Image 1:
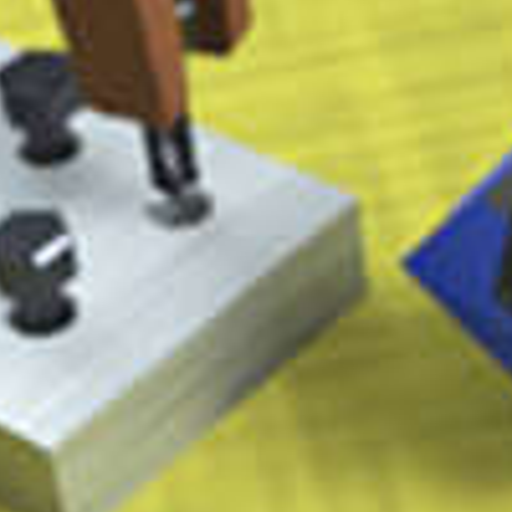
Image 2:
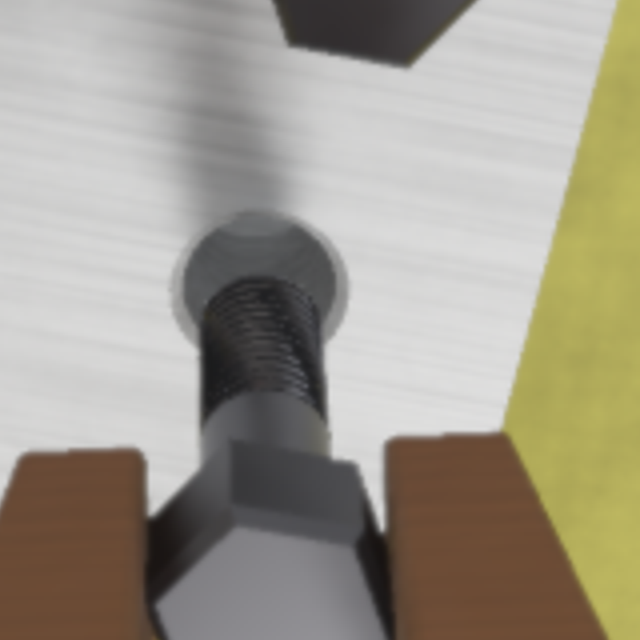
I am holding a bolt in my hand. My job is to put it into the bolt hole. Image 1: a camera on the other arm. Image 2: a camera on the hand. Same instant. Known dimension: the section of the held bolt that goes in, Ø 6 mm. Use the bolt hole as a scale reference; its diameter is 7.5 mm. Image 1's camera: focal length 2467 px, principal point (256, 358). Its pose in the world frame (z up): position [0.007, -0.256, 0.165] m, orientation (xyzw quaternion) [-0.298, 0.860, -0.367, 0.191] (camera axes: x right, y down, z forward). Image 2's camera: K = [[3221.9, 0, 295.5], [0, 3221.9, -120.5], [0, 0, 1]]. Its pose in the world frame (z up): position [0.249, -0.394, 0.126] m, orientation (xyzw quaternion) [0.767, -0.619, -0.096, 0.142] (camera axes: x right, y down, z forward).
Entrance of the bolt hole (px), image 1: (179, 206)
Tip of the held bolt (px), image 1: (175, 182)
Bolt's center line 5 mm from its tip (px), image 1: (170, 148)
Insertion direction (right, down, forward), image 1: [0.11, 0.75, 0.66]
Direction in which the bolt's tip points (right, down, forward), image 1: [0.11, 0.75, 0.66]
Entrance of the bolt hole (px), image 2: (259, 291)
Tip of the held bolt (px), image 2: (260, 327)
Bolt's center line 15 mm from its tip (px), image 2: (266, 491)
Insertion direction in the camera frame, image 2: [-0.03, -0.34, 0.94]
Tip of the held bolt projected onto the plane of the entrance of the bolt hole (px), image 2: (259, 291)
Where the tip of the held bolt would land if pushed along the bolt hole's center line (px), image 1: (179, 206)
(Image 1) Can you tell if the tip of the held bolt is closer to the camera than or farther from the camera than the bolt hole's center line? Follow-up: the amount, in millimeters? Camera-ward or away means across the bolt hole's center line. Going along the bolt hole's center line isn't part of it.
0.0 mm
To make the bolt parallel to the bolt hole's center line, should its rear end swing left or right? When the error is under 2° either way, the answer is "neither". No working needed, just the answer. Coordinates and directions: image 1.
neither
